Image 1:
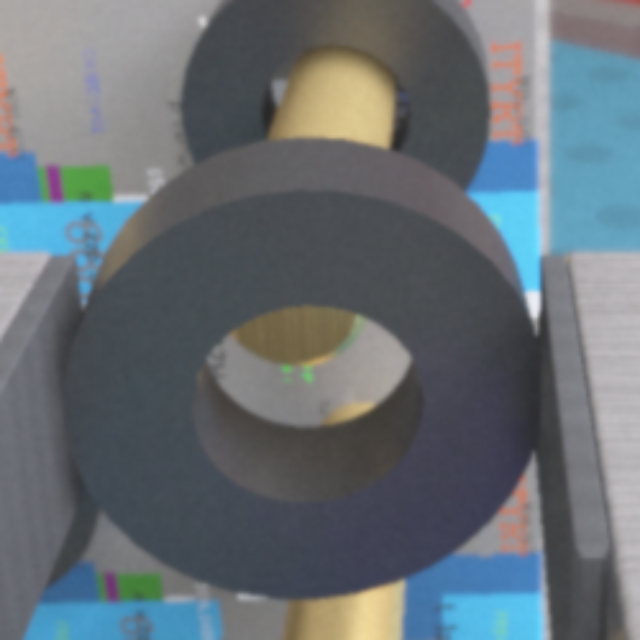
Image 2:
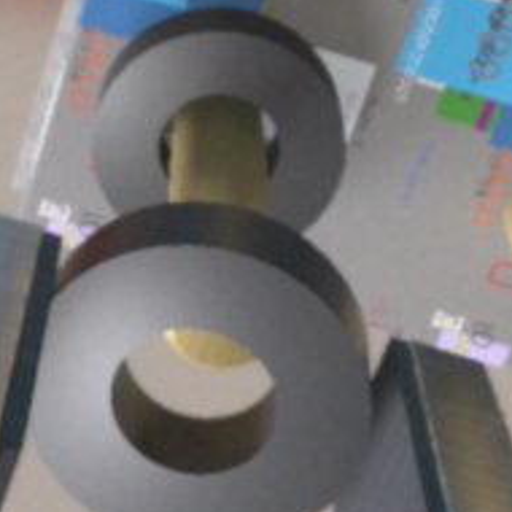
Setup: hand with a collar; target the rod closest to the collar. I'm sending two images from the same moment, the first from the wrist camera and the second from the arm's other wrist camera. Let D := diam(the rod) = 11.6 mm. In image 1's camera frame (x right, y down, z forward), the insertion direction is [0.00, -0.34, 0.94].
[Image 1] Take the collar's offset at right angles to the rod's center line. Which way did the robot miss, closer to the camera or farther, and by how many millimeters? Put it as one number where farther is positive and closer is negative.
-1 mm
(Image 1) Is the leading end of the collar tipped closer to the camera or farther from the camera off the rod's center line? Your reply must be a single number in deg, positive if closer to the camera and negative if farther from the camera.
-1
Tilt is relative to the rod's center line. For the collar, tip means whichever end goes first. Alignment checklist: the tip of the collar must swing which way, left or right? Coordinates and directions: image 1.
right
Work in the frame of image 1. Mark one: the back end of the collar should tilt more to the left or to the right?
left
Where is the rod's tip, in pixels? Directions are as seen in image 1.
(292, 307)
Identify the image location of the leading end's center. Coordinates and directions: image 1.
(310, 336)
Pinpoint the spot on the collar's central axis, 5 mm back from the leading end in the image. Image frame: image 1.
(309, 375)
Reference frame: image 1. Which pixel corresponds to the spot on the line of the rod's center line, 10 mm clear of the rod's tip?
(275, 382)
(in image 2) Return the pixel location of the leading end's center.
(202, 348)
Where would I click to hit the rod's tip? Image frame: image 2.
(221, 325)
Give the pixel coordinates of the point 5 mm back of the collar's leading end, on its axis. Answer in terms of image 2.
(197, 379)
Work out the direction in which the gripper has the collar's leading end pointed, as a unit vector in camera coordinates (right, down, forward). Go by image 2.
[0.12, -0.29, 0.95]
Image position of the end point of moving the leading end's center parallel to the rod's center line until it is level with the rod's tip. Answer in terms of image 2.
(202, 322)
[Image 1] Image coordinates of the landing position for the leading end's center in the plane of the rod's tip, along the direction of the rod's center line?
(316, 304)
